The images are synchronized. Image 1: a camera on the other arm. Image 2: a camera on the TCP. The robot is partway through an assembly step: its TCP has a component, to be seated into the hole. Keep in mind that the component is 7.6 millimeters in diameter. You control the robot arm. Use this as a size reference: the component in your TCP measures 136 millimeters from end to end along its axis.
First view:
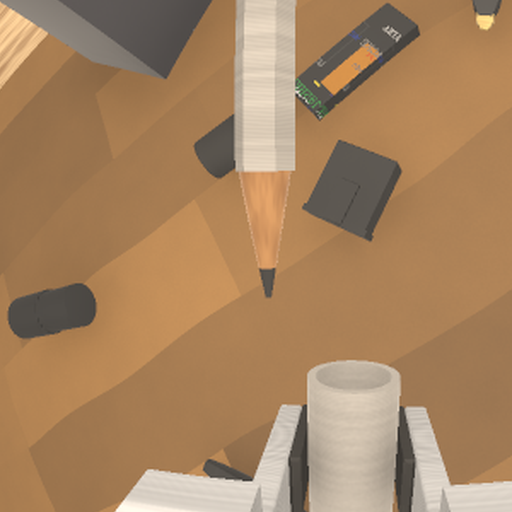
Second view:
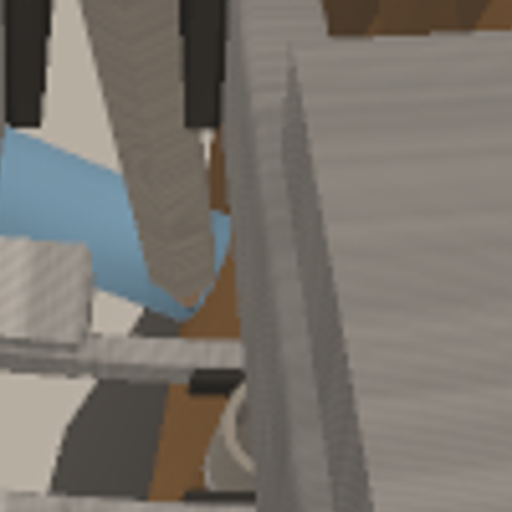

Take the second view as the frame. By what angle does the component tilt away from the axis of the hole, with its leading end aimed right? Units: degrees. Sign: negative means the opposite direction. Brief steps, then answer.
Leading end at x=190, y=307
50 mm back along its center line: x=161, y=150
If it were straight, that would be at x=222, y=155
The difference has a component of 60.5 px left
At about 11.97 px/mm, that's 60.5 / 11.97 = 5.1 mm
Its rear end leans asin(5.1 / 50) = 6° that way, so its leading end points right
Answer: +6
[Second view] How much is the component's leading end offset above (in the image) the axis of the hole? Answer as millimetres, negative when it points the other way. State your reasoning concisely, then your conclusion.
Leading end at x=190, y=307, hole at x=286, y=424
Gap along the axis ≈ 15.4 mm
Pushed straight in, it lands at x=184, y=338
Its miss has a component of 90.5 px up in the image
Scale that way ≈ 7.43 px/mm
Offset = 90.5 / 7.43 = 12.2 mm
Answer: +12.2
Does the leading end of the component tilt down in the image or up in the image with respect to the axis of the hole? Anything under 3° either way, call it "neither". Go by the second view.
neither
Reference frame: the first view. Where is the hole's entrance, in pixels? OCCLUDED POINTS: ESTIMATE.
x=353, y=375
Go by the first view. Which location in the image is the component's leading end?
x=268, y=297
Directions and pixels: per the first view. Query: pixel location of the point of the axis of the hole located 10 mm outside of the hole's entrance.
x=354, y=316
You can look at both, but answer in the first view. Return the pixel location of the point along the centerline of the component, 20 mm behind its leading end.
x=264, y=140
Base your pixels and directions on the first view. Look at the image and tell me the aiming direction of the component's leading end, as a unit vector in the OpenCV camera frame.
[0.00, 0.98, 0.21]
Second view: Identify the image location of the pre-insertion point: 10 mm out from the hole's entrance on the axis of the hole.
x=296, y=409
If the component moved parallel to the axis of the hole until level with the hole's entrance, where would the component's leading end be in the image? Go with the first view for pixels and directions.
x=271, y=406
